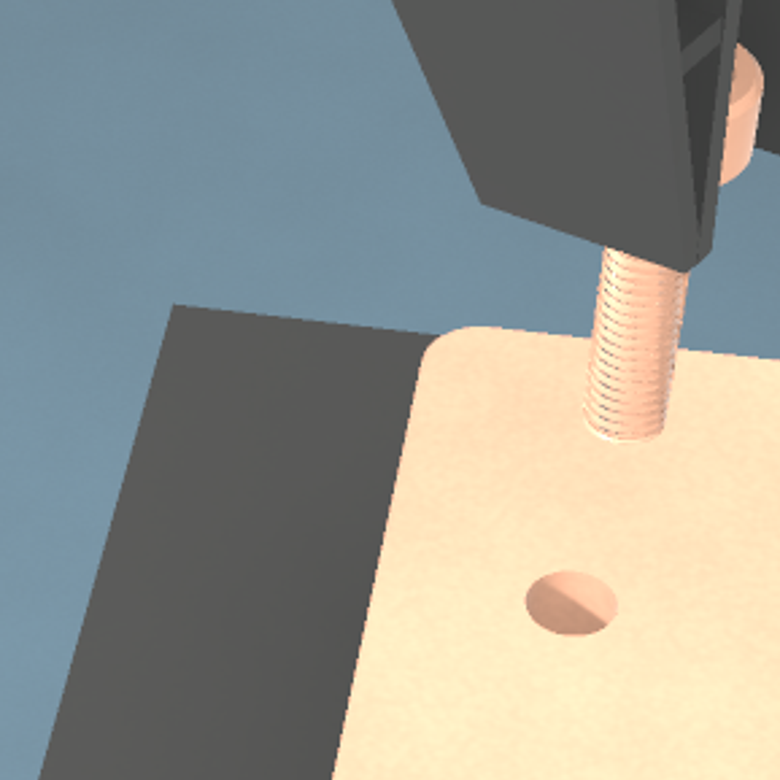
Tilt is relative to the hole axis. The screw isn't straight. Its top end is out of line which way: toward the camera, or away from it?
away
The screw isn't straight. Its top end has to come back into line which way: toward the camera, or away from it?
toward
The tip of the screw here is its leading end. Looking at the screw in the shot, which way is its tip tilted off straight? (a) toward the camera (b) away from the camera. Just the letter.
a
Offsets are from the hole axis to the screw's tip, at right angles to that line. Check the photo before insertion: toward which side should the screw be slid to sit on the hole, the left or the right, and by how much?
The left, 2.1 mm
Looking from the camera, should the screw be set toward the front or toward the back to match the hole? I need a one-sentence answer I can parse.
It should be set toward the back.
